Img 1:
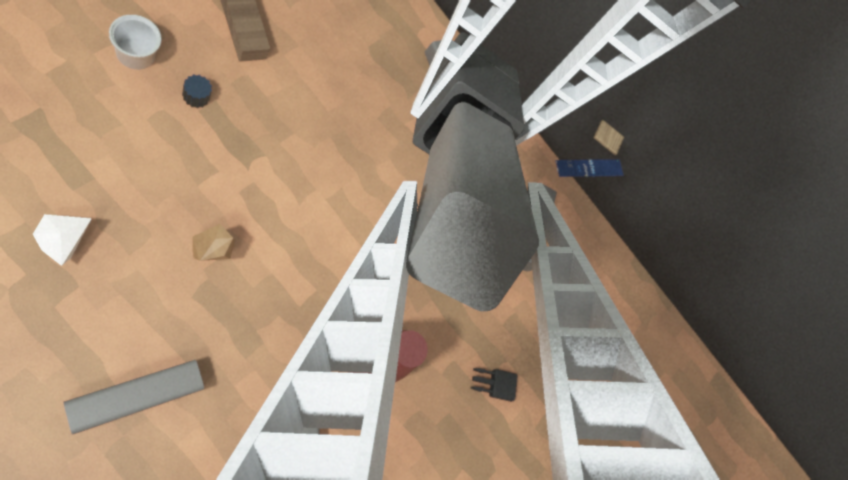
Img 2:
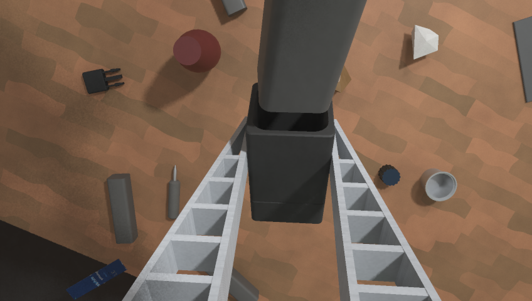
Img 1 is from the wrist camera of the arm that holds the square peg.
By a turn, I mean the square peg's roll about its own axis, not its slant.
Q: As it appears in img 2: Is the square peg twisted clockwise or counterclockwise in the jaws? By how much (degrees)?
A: Clockwise, 29°

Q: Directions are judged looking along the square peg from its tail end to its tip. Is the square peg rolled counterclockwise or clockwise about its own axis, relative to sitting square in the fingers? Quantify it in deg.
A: Clockwise, 29°

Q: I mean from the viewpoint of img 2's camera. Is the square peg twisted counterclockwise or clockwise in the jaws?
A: Clockwise
